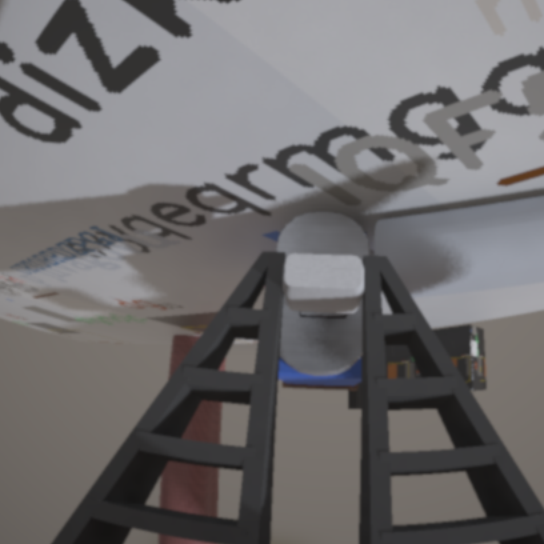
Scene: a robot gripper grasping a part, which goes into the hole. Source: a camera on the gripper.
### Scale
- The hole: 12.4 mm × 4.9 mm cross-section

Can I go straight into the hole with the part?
Yes. It's lined up and straight, so slide it straight in.

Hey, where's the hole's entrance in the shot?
[323, 308]

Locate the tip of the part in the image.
[323, 307]

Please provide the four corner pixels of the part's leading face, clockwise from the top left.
[301, 299], [345, 300], [345, 316], [300, 314]

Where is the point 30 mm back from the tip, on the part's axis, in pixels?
[323, 278]

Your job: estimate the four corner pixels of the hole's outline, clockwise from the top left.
[301, 298], [346, 300], [345, 317], [300, 316]

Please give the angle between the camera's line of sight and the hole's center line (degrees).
12°

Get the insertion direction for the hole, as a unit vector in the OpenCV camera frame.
[-0.03, 0.49, 0.87]

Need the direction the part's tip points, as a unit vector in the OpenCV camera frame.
[-0.03, 0.49, 0.87]

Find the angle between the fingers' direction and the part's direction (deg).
78°

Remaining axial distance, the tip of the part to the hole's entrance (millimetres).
Hard to tell from nearly end-on: probably 0 to 5 mm. A side view would help.

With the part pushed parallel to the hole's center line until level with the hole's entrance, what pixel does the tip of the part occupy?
[323, 308]
